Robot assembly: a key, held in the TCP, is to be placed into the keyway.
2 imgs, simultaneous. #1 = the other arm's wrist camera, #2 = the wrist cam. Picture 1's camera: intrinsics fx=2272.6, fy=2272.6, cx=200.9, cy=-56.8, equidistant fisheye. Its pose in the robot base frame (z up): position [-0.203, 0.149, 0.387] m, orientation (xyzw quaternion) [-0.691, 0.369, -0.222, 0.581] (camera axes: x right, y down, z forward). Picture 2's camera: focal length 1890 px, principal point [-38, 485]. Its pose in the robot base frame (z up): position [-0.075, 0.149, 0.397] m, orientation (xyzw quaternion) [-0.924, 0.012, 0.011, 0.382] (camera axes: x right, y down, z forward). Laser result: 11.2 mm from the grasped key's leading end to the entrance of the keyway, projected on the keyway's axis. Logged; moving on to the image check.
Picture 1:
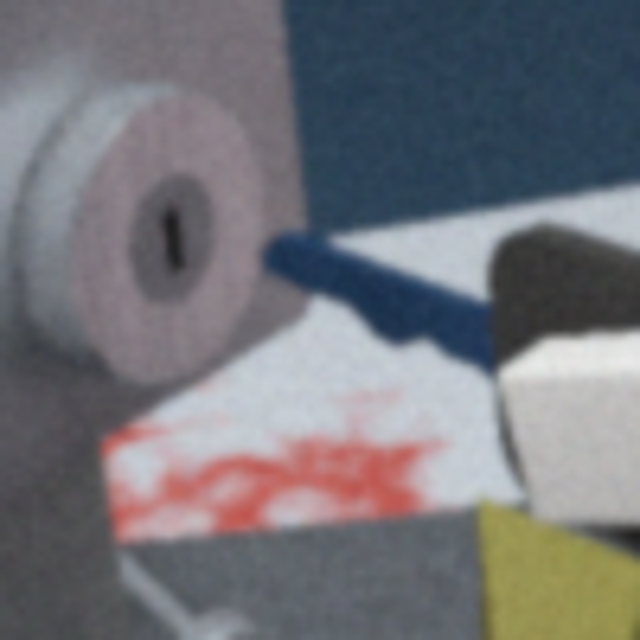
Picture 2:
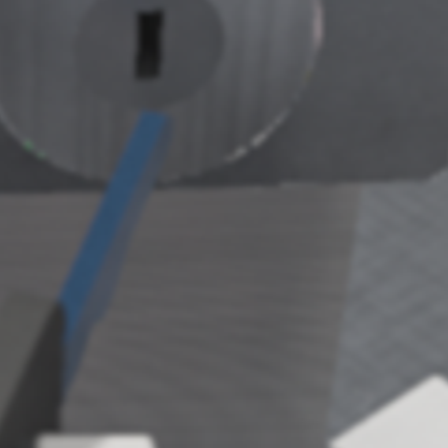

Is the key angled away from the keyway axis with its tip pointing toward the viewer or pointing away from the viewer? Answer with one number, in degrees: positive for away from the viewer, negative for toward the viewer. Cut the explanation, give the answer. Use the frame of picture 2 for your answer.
5
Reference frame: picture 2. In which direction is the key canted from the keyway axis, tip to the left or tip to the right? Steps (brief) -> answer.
Tip at [161, 126]
30 mm back along its center line: [52, 374]
If it were straight, that would be at [202, 393]
The difference has a component of 144.6 px to the left
At about 15.54 px/mm, that's 144.6 / 15.54 = 9.3 mm
Its back end leans asin(9.3 / 30) = 18° that way, so its tip points to the right
=> right
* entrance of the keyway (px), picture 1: [173, 239]
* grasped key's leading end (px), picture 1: [270, 257]
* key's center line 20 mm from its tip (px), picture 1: [407, 312]
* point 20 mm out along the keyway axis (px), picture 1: [351, 271]
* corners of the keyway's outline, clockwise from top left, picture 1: [161, 210], [176, 203], [184, 267], [169, 276]
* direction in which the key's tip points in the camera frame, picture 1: [-0.52, -0.11, 0.84]
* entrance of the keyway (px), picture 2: [148, 45]
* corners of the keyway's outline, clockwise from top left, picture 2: [137, 10], [164, 9], [160, 79], [134, 79]
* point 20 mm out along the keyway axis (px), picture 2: [172, 195]
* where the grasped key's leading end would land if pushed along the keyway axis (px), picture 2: [148, 45]
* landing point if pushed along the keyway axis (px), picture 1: [173, 239]
